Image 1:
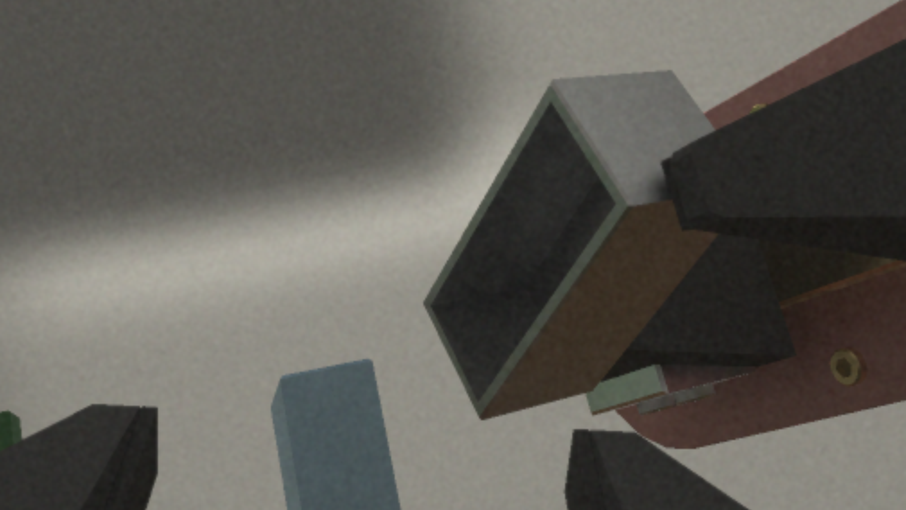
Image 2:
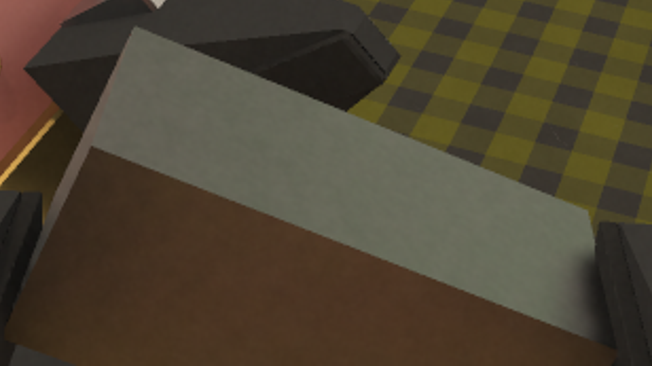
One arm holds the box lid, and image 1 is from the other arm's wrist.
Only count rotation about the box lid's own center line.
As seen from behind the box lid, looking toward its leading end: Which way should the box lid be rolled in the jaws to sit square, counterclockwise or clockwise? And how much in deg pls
counterclockwise, 21°
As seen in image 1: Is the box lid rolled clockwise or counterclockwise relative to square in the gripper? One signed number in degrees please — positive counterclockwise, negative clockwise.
21
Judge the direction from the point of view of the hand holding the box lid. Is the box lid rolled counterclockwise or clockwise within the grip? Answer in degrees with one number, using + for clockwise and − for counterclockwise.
21
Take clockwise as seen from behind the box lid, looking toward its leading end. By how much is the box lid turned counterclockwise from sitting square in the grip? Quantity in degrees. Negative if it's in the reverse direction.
-21
